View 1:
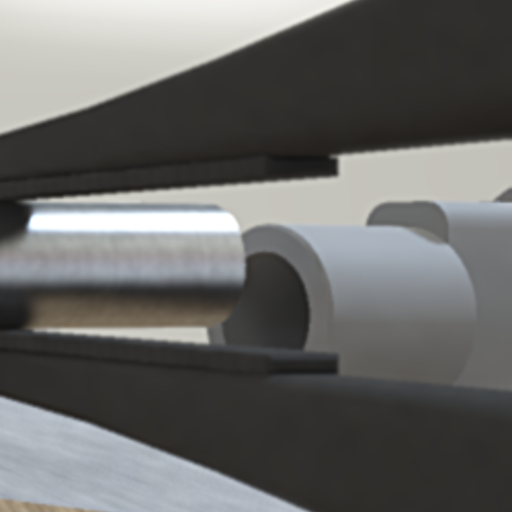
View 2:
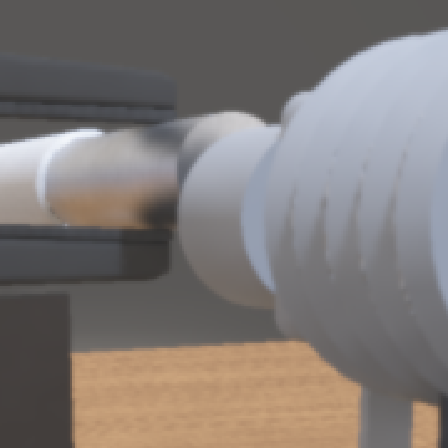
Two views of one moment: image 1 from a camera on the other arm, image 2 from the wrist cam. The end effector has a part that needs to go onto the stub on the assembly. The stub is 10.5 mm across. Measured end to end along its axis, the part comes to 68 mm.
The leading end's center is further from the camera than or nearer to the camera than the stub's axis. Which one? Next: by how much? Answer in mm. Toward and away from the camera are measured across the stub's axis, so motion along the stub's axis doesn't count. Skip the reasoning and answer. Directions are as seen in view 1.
Further, 0.6 mm
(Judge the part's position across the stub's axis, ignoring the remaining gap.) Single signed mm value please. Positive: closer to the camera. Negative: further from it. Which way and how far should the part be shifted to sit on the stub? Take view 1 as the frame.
0.6
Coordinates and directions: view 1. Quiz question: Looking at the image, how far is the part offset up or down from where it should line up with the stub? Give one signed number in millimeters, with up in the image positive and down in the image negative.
-4.2 mm
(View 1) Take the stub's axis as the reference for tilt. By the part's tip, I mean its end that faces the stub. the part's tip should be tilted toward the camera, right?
no
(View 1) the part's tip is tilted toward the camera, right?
yes
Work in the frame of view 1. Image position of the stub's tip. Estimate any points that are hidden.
[204, 265]
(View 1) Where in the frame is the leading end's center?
[263, 315]
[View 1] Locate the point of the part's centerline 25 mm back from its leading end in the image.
[500, 316]
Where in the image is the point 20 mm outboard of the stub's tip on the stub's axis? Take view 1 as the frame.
[407, 265]
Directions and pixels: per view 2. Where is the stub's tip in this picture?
[232, 170]
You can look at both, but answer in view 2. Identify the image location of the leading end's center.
[260, 217]
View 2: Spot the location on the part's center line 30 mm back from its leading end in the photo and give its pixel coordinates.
[423, 219]
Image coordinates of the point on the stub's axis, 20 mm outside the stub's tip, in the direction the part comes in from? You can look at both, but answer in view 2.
[317, 162]
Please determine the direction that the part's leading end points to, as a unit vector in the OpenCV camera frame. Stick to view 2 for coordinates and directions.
[-0.24, -0.04, 0.97]
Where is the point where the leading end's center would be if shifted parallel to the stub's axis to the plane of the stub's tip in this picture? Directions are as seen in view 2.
[236, 218]
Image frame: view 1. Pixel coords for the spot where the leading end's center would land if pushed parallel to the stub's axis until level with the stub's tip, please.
[200, 315]
